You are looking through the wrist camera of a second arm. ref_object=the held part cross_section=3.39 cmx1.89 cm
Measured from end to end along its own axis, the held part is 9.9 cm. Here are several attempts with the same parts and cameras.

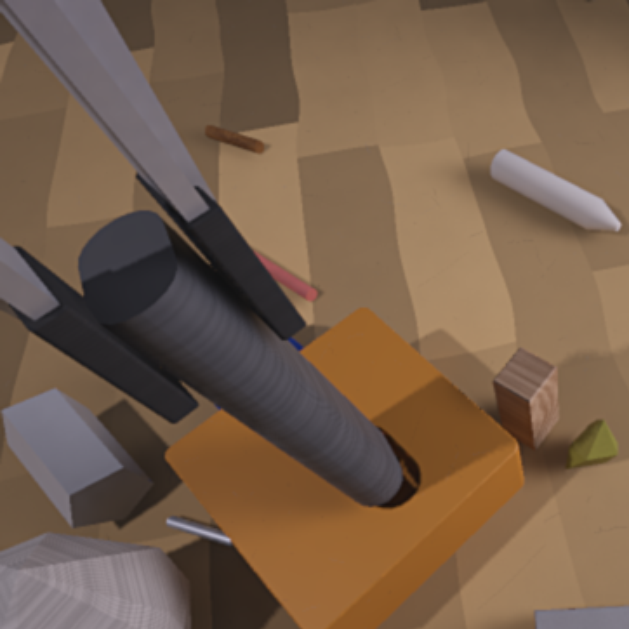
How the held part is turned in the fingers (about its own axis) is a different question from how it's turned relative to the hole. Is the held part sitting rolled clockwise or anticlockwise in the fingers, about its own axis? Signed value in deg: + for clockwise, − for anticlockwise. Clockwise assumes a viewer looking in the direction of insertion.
13

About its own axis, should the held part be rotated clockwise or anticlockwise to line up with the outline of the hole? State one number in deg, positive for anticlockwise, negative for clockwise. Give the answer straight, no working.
13

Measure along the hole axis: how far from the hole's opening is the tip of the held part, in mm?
3.0 mm

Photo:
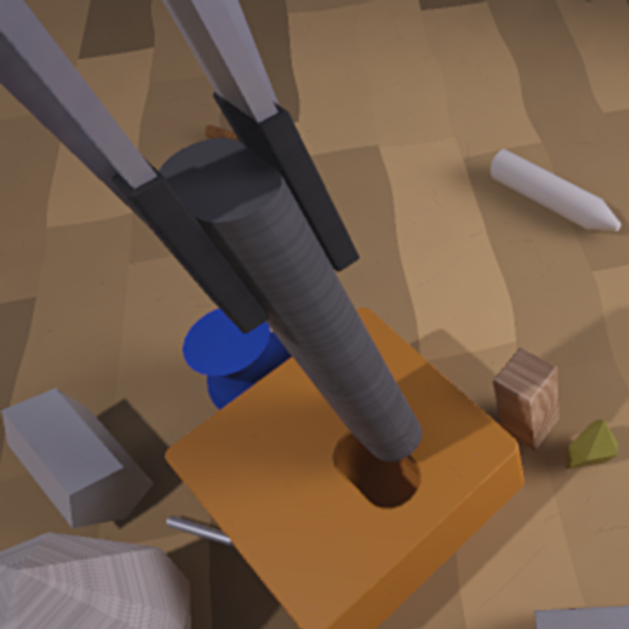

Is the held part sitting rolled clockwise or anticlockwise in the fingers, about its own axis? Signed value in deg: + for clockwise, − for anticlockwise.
-1

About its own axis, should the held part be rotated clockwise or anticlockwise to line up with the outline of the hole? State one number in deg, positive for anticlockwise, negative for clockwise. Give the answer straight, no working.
0

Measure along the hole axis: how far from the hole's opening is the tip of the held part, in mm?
5.3 mm

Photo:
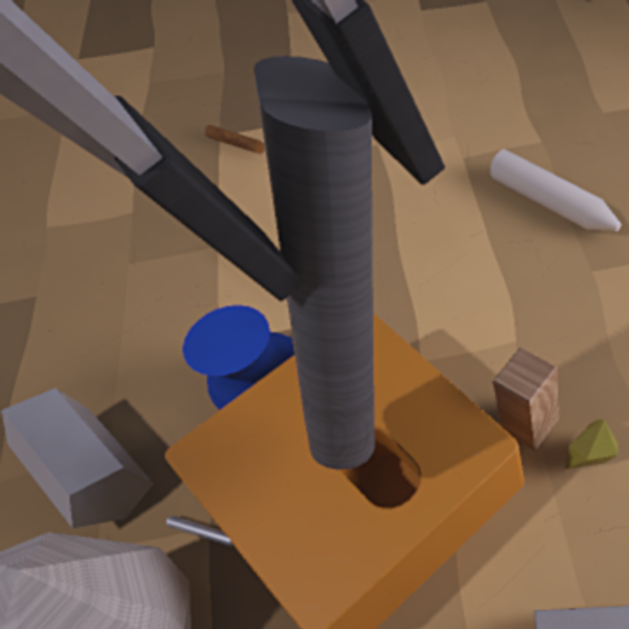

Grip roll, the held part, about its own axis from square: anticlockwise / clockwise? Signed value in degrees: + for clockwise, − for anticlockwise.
17

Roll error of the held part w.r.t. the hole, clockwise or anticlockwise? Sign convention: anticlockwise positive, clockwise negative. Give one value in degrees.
-25

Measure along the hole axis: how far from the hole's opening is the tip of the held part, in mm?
25.0 mm

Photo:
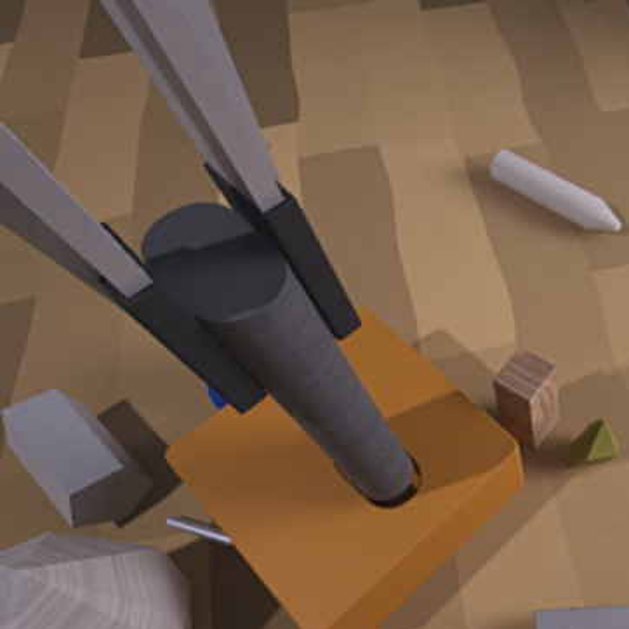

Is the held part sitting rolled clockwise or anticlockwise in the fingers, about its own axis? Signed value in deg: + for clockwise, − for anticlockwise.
0

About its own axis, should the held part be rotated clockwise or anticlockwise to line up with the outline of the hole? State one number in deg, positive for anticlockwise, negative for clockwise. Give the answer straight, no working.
0

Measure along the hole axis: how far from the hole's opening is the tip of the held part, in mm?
5.9 mm

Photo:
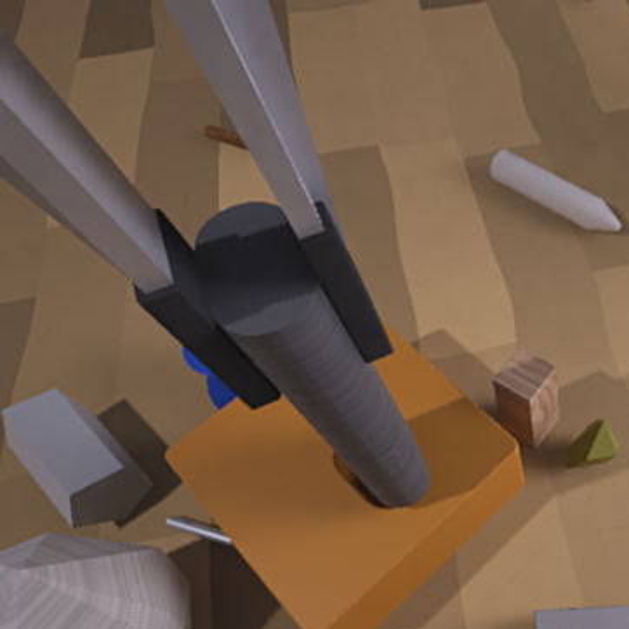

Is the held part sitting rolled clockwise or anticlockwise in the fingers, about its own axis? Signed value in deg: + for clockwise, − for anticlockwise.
0

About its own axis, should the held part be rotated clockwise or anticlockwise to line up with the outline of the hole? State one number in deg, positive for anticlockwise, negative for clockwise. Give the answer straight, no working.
20

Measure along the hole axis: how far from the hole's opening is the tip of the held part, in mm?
5.5 mm

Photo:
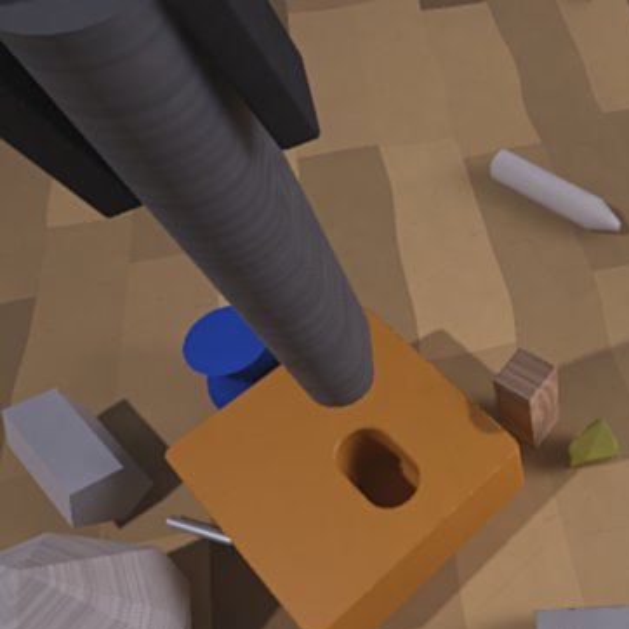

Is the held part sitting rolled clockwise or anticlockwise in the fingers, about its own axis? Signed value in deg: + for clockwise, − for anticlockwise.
7

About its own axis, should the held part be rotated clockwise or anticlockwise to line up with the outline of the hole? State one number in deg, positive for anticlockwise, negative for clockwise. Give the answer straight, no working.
34

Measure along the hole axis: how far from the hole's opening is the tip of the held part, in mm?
51.4 mm

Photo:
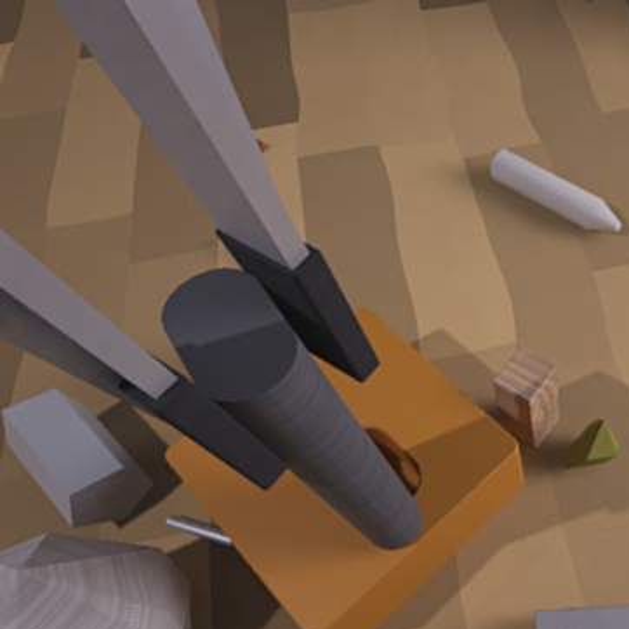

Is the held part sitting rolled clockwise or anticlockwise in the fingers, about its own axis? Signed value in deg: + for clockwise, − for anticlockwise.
20

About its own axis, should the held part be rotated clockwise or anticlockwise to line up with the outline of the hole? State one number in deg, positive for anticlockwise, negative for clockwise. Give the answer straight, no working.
8

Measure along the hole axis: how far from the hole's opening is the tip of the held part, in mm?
0.6 mm

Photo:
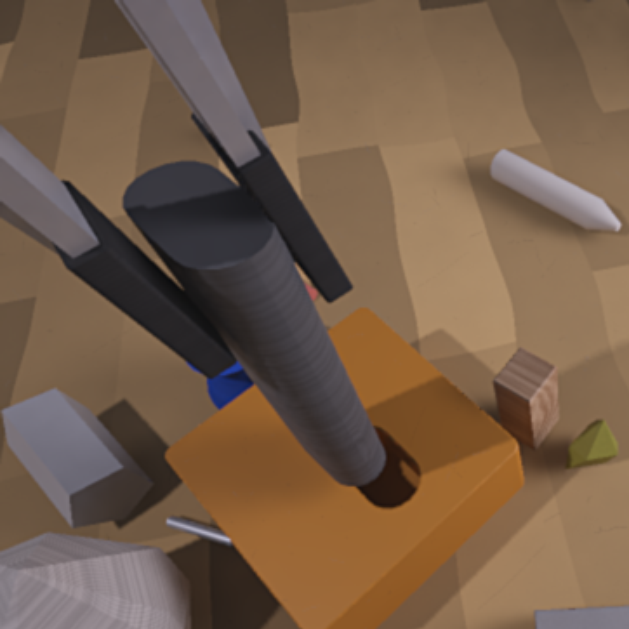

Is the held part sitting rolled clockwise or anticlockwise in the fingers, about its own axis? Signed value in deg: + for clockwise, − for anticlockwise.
-9

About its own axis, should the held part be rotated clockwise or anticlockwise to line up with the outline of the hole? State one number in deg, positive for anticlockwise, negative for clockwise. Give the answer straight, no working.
-2

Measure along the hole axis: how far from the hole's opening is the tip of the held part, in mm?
9.7 mm
